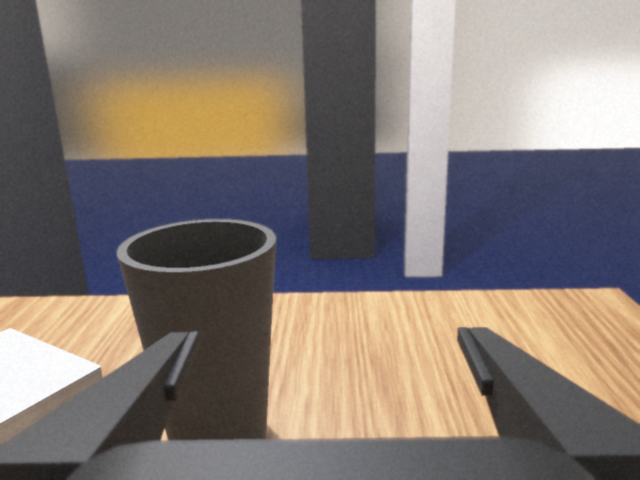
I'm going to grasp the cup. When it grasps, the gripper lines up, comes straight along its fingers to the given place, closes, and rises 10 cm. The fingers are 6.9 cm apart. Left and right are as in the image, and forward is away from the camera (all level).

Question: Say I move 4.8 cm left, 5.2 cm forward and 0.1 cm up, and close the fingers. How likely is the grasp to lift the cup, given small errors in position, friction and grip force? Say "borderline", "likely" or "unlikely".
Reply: unlikely

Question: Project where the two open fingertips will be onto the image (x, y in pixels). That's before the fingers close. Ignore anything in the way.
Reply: (95, 267) and (287, 263)

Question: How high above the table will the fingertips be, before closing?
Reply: 9.2 cm

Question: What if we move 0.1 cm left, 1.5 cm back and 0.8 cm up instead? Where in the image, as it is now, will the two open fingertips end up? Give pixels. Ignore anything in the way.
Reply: (178, 339) and (469, 334)

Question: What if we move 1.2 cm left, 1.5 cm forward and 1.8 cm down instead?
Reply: (176, 367) and (402, 363)

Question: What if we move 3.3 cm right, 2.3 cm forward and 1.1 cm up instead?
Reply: (321, 266) and (551, 261)

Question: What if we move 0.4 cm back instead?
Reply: (196, 346) and (460, 341)
